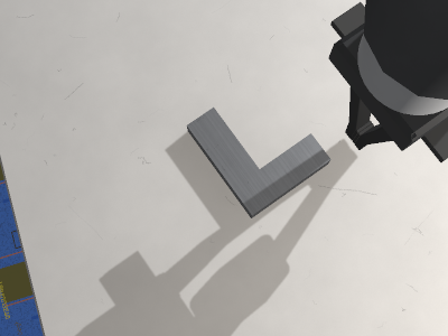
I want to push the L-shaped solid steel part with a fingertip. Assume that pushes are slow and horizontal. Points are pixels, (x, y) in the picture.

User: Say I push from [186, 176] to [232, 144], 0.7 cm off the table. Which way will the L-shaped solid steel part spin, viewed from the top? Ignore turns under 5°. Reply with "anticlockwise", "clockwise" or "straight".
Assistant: clockwise
